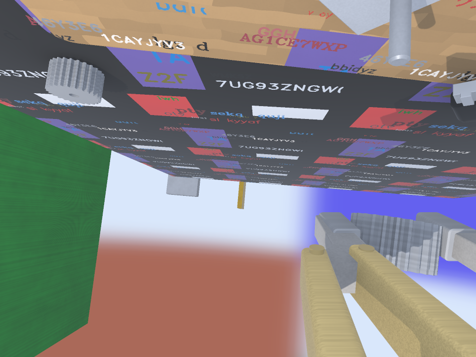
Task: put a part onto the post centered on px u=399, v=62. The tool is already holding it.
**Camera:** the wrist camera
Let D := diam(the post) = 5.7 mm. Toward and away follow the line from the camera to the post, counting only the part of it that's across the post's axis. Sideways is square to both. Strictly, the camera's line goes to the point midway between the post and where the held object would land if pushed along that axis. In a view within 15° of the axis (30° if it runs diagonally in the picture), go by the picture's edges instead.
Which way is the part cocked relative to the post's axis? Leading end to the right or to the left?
right
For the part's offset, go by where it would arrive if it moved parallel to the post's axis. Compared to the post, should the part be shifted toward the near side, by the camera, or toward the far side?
Toward the near side, 44.6 mm.
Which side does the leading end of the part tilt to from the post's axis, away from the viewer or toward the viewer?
away
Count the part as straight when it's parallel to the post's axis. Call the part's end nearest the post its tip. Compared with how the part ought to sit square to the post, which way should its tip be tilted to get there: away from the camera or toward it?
Toward it
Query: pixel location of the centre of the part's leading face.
(393, 219)
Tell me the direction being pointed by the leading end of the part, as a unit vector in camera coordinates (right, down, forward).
[0.18, -0.98, 0.11]
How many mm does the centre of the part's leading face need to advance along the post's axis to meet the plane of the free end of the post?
45.1 mm
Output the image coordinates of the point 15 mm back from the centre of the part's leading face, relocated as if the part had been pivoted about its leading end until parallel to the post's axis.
(392, 257)
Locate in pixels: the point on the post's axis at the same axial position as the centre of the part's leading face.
(394, 216)
